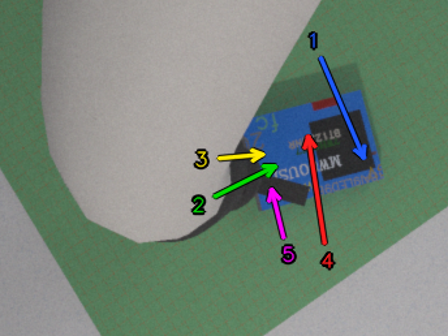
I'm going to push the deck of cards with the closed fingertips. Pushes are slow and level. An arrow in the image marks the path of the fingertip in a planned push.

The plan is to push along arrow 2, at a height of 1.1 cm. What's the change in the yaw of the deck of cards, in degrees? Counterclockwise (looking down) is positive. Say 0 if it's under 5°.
0
